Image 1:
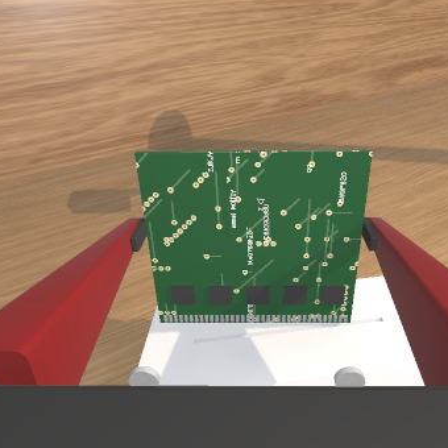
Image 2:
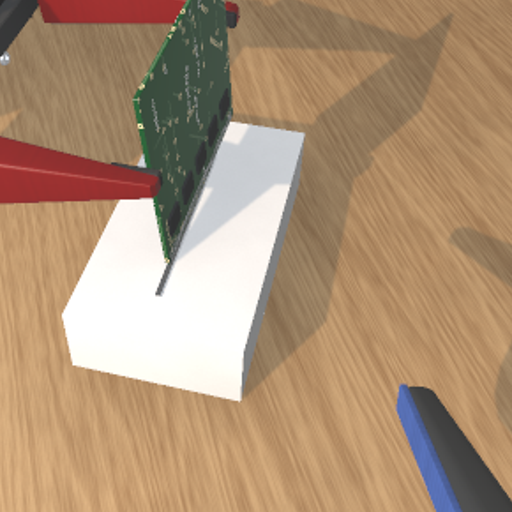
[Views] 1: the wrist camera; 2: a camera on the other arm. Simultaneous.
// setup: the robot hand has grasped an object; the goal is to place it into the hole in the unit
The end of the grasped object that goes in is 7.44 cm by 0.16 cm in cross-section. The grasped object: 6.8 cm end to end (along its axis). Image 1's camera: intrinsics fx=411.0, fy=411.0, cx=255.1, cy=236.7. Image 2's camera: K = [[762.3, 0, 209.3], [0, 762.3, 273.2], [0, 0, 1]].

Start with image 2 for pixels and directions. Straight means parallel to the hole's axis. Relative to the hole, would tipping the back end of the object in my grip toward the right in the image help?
Yes

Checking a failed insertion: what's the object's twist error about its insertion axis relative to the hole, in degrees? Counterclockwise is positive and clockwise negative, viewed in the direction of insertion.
-3°

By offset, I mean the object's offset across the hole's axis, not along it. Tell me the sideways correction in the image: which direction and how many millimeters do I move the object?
Left, 4.3 mm

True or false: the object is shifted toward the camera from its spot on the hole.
False

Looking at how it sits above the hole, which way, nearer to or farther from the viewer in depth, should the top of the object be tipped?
Away from the viewer

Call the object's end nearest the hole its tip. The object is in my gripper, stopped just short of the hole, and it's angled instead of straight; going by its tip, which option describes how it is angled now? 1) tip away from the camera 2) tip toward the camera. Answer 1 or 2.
1
